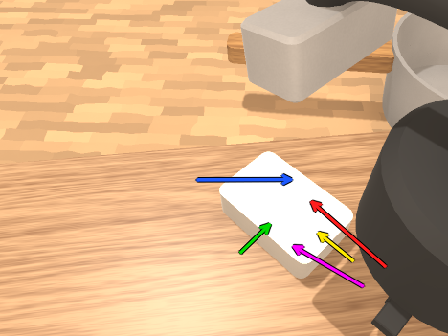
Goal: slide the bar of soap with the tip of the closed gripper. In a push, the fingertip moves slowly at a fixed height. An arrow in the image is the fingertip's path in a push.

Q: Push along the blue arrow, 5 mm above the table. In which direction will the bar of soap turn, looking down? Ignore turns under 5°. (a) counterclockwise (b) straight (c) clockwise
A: c
